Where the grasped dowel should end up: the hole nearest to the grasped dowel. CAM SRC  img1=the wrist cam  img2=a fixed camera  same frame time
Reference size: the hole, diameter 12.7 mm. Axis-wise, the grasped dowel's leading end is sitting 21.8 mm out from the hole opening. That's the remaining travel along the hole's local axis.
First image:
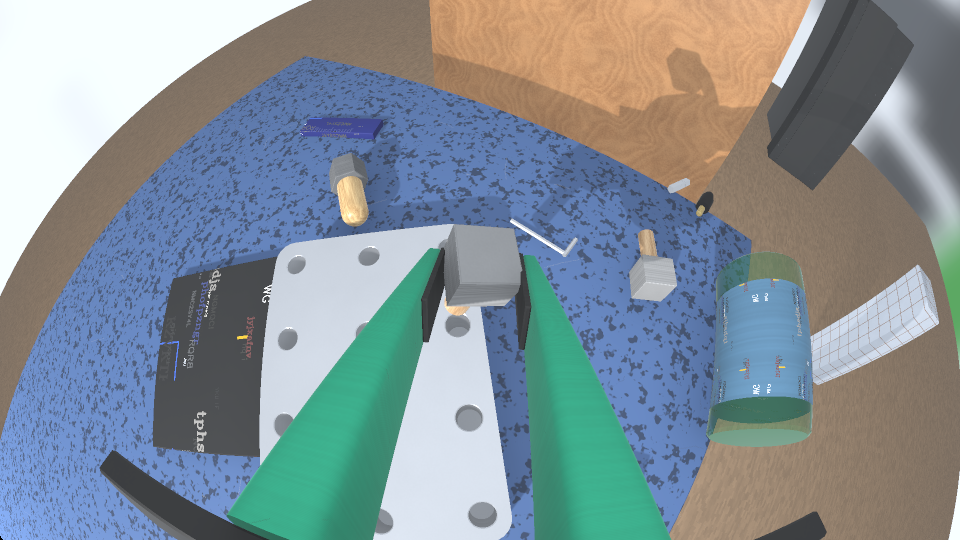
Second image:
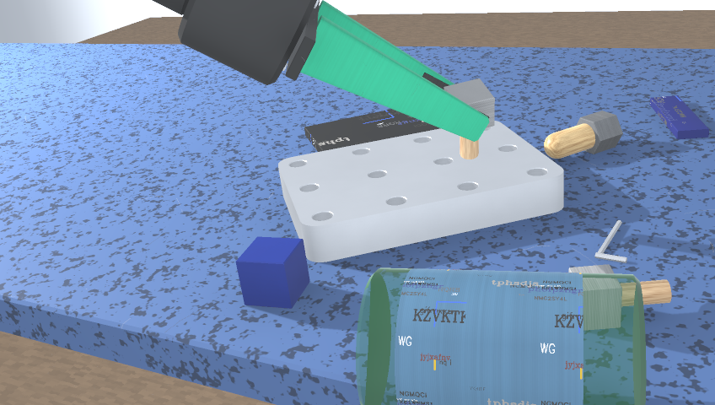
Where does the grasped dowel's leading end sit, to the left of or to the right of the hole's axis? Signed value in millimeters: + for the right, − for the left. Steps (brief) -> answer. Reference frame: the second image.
Bottom at (469, 153), hole at (467, 185)
Gap along the axis ≈ 21.8 mm
Pushed straight in, it lands at (471, 185)
Its miss has a component of 3.2 px to the right
Scale that way ≈ 1.59 px/mm
Offset = 3.2 / 1.59 = 2.0 mm
So: 2.0

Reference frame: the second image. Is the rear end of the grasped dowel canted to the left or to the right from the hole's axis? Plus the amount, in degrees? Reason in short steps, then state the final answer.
Bottom at (469, 153)
30 mm back along its center line: (469, 114)
If it were straight, that would be at (466, 107)
The difference has a component of 1.9 px to the right
At about 1.68 px/mm, that's 1.9 / 1.68 = 1.1 mm
Its rear end leans asin(1.1 / 30) = 2° that way, so its bottom points to the left
So: Right, 2°

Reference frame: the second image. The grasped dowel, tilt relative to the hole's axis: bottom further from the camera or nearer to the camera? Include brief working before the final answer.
If it were straight, the grasped dowel would be seen about 68° from end-on
It's seen about 52° from end-on
Its rear end leans 68 - 52 = 16° nearer to the camera, so its bottom points further from the camera
So: Further
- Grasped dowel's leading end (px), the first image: (456, 303)
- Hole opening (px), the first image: (457, 324)
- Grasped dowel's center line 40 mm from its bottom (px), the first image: (484, 261)
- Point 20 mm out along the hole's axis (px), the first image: (455, 309)
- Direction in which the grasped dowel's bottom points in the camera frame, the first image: [-0.31, 0.46, 0.83]
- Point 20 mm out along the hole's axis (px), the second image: (466, 156)
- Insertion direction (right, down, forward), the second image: [0.11, 0.90, 0.42]
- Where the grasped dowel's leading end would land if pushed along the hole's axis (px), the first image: (458, 320)
